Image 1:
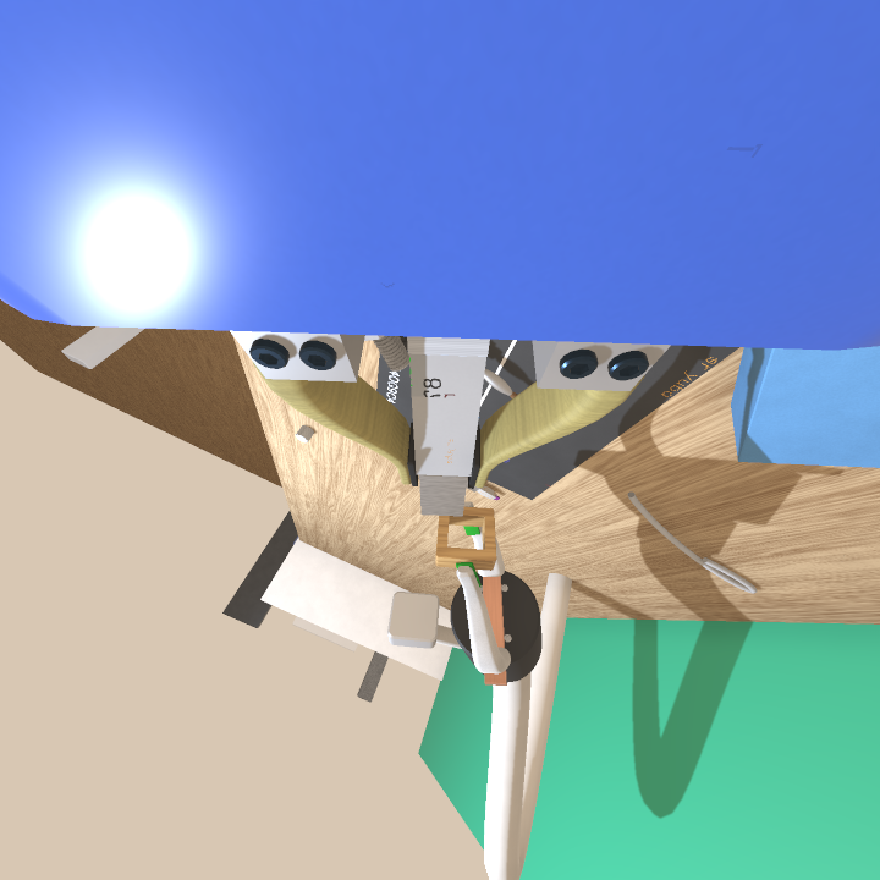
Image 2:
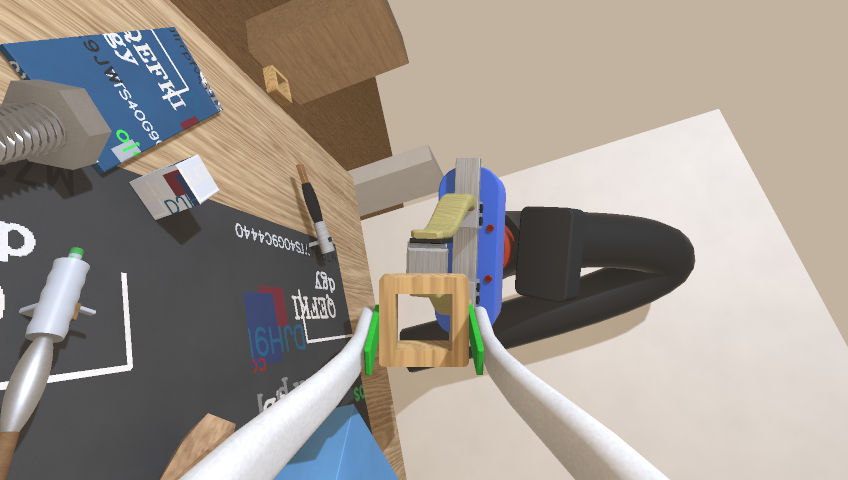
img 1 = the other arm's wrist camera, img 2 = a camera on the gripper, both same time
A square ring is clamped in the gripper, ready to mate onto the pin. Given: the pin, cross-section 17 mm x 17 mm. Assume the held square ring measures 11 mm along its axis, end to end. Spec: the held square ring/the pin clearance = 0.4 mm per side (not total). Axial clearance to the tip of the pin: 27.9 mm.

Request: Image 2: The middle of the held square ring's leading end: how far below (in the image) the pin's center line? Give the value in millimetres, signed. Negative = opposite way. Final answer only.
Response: 12.3

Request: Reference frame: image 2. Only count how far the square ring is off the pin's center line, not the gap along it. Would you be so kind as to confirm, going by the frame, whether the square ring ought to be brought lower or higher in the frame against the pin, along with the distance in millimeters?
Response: Higher, 12.3 mm

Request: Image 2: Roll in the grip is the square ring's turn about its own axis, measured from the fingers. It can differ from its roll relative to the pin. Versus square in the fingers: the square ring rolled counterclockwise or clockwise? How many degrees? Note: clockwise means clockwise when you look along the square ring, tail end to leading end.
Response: 0°

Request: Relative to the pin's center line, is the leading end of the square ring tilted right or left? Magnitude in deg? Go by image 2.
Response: 0°

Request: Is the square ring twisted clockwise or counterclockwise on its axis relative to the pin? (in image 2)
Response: counterclockwise
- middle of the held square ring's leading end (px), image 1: (466, 531)
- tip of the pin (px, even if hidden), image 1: (442, 499)
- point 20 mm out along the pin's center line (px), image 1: (441, 523)
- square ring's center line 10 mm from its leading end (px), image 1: (465, 540)
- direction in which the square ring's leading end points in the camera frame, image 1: [0.01, -0.69, -0.72]
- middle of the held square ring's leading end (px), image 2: (424, 314)
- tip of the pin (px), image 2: (426, 269)
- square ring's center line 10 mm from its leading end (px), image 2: (424, 321)
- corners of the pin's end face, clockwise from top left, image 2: (409, 250), (445, 251), (444, 287), (408, 286)
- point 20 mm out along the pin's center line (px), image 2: (427, 275)
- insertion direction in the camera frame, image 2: [0.00, -0.04, 1.00]
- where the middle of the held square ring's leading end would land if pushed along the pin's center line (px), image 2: (424, 299)
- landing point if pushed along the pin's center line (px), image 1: (471, 499)
